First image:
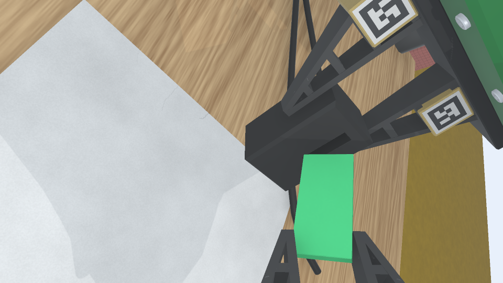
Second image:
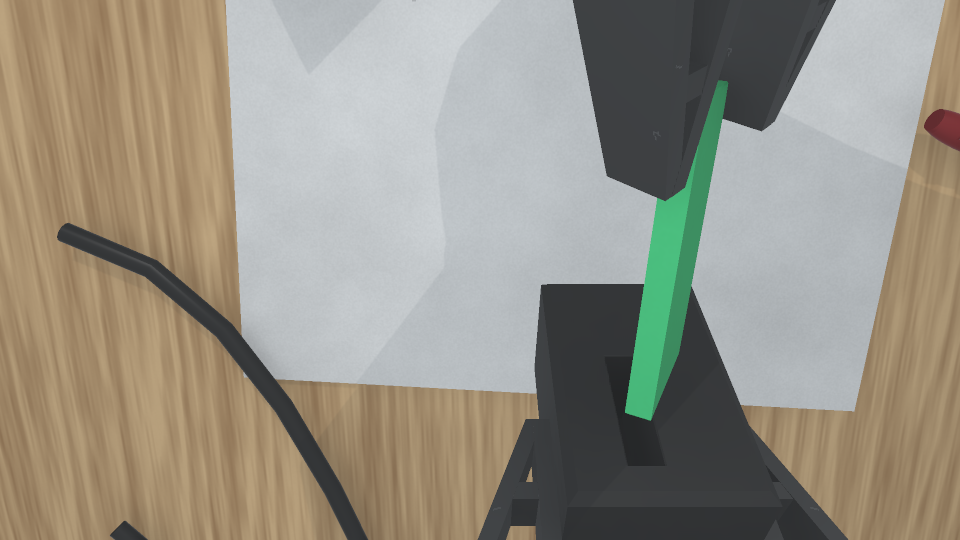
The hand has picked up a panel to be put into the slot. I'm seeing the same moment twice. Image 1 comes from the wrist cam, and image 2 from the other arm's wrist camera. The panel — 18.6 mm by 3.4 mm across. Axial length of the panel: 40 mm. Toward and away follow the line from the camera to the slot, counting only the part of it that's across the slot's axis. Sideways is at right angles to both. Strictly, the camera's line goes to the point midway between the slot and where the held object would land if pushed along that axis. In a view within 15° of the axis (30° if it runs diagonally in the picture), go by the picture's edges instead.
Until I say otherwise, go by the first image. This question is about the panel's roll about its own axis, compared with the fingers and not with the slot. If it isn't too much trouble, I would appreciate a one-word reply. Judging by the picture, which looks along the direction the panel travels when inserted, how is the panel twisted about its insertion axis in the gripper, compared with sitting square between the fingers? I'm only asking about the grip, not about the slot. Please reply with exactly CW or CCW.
CCW
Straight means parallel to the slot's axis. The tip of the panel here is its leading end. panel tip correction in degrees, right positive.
-14
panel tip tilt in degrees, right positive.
14
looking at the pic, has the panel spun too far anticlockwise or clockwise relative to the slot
clockwise
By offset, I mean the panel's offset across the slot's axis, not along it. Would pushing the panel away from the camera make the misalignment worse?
No
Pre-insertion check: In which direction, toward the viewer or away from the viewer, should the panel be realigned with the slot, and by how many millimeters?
Away from the viewer, 2.1 mm
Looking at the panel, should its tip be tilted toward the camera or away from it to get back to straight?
away
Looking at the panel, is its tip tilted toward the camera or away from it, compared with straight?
toward
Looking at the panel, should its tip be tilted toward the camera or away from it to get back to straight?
away
